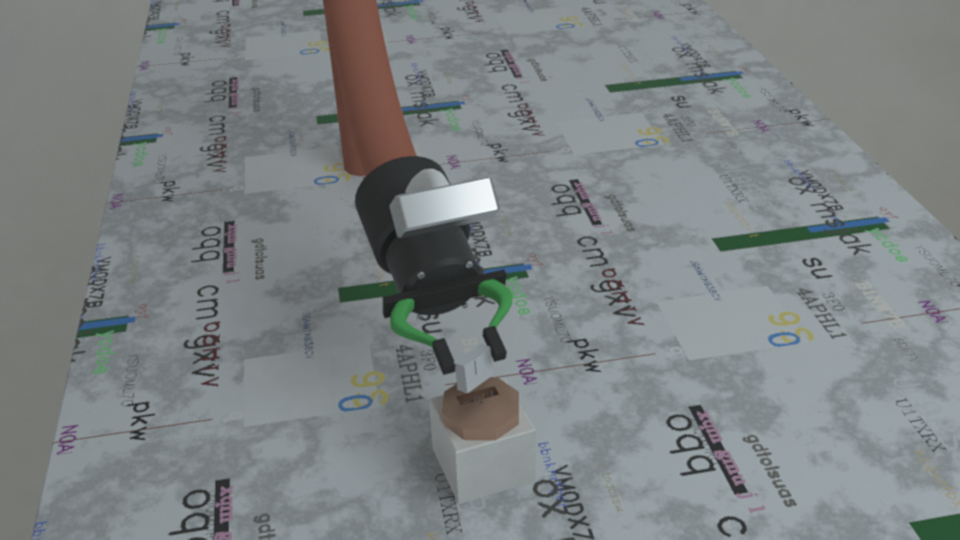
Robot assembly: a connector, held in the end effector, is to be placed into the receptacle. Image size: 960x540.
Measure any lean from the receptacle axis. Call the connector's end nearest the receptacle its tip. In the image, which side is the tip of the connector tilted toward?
Right
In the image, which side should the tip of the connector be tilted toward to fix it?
Left
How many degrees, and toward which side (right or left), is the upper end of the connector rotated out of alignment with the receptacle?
3° to the left
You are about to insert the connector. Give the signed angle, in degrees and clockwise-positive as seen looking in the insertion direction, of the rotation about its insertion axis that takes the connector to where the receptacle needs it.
+31°
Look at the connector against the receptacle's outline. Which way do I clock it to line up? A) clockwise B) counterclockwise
A
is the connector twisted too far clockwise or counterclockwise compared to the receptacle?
counterclockwise
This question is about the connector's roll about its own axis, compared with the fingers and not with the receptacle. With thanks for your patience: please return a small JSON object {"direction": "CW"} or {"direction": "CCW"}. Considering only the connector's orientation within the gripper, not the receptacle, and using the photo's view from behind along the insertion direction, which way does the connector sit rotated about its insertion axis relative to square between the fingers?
{"direction": "CCW"}
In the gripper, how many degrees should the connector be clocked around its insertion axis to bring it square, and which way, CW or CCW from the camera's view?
31° CW
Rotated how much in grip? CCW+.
+31°
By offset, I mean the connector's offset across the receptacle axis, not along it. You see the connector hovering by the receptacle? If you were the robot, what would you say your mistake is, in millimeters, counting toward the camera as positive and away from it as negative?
-2.9 mm
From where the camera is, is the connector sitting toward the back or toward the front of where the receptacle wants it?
back
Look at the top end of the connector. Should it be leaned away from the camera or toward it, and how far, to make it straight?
Toward the camera, 10 degrees
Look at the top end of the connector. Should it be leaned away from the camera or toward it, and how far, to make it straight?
Toward the camera, 10 degrees
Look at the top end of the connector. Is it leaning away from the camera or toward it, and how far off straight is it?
Away from the camera, 10 degrees
